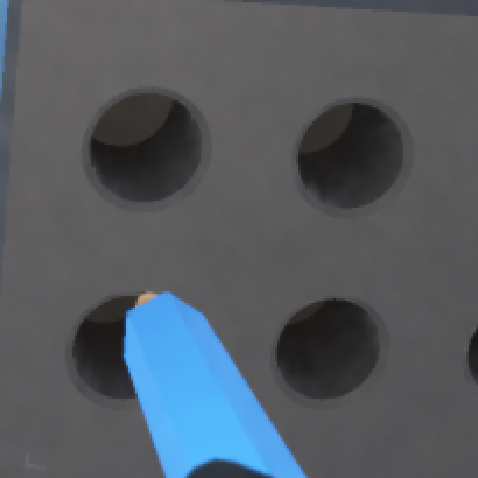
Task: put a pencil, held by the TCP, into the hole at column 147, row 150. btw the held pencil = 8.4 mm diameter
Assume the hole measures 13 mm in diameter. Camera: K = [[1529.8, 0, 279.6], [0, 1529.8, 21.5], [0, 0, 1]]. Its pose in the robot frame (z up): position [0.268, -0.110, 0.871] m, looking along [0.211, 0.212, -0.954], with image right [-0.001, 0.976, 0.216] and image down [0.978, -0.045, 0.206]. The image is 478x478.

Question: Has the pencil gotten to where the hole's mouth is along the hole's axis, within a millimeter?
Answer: No
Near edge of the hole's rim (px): (127, 99)
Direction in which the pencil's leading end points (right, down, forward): [-0.18, -0.02, 0.98]
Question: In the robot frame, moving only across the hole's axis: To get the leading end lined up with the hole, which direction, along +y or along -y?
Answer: +y
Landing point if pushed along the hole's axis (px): (131, 259)
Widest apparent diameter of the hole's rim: 115 px
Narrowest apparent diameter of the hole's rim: 108 px
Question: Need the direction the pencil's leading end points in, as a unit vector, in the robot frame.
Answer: [0.19, 0.03, -0.98]
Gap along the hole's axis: 11 mm
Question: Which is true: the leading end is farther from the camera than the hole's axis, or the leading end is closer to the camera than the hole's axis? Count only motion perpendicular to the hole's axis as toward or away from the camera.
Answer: Farther
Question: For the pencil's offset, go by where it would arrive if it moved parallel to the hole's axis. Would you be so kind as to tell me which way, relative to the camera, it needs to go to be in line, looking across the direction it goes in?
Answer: Toward the camera
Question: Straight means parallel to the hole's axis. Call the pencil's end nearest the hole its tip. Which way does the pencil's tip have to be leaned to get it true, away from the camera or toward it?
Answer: Toward
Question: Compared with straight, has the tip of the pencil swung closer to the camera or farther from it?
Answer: farther
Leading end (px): (144, 295)
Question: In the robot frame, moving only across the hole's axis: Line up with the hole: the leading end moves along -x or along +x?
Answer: -x
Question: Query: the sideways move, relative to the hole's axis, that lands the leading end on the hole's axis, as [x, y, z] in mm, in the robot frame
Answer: [-12.9, 2.1, 0.0]
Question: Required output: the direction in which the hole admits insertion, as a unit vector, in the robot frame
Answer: [0.00, 0.00, -1.00]
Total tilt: 11°
